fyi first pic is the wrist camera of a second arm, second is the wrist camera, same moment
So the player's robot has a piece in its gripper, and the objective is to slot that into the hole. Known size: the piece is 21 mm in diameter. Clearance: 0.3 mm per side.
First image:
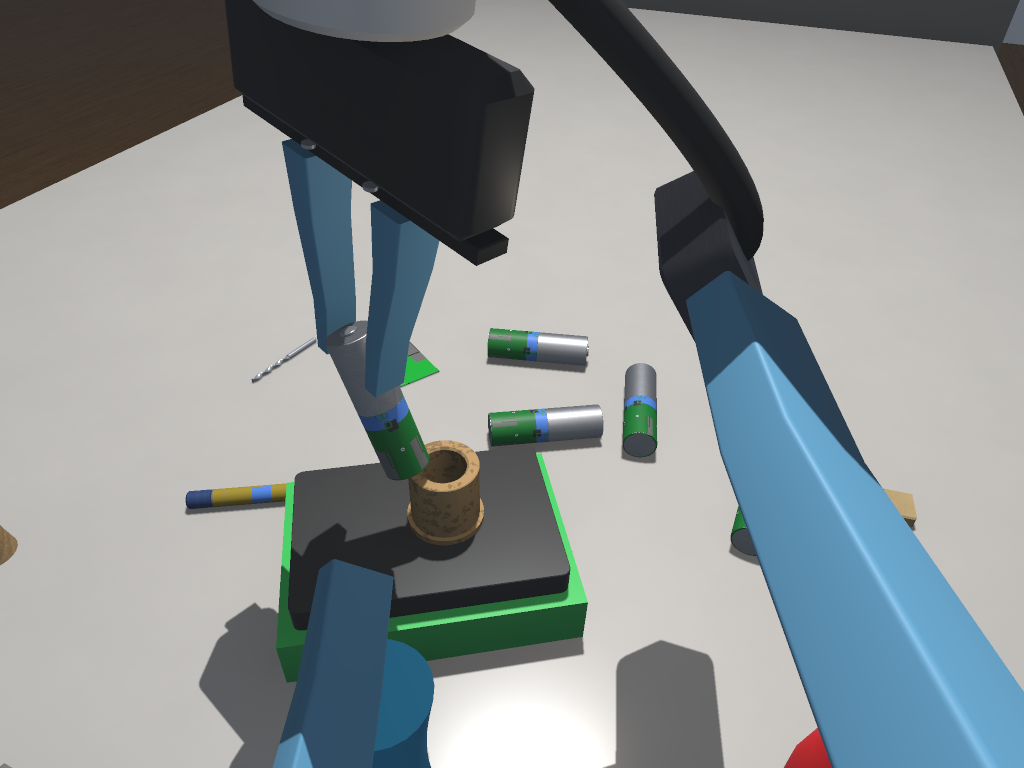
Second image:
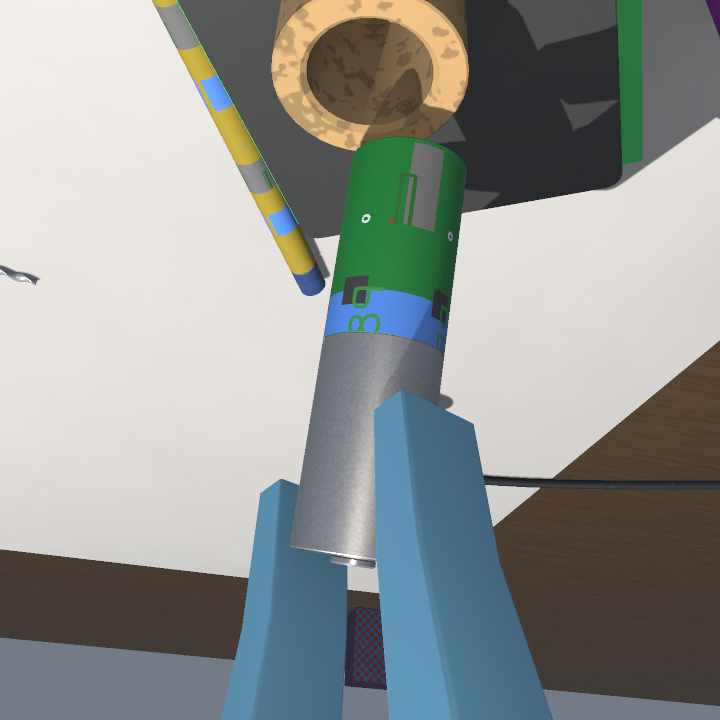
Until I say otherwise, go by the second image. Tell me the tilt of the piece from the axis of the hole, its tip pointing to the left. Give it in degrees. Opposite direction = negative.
-6

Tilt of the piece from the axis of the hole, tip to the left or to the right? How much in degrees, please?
right, 6 deg

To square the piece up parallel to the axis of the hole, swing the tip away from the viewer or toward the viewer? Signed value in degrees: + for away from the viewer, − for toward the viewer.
18

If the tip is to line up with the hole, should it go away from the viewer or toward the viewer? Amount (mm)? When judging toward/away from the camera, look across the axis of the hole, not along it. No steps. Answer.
toward, 14.9 mm

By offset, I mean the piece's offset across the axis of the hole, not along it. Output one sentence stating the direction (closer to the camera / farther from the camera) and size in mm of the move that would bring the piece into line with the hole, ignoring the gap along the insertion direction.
Move it 14.9 mm closer to the camera.
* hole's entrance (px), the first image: [443, 464]
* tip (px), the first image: [407, 465]
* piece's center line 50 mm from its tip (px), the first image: [366, 373]
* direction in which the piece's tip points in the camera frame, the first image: [0.28, 0.83, 0.48]
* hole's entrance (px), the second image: [369, 79]
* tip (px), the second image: [409, 165]
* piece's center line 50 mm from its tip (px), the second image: [371, 435]
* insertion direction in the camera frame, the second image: [0.04, -0.85, 0.53]
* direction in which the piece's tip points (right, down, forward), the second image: [0.14, -0.96, 0.24]
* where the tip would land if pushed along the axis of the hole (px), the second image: [409, 147]
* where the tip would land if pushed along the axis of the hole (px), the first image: [408, 473]
